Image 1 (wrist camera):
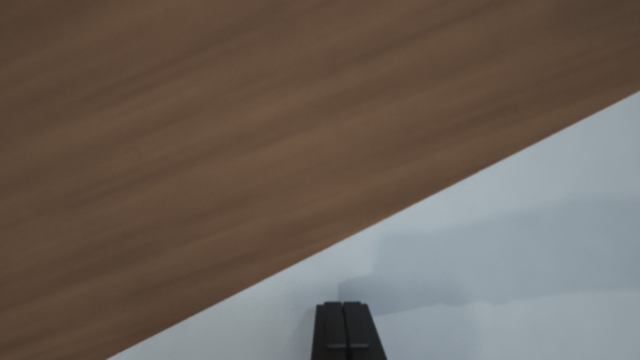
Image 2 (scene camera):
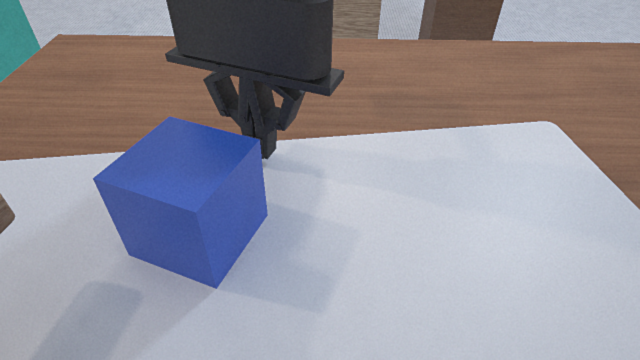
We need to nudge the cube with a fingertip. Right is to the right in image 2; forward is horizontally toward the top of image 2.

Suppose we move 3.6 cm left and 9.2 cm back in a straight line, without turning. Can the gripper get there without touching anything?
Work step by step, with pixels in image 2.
Path of the gripper's tip: (261, 150) to (181, 249)
Height above the table: 0.9 cm to 0.9 cm
After 3.9 cm, a finger hits the cube at (211, 149).
Answer: No
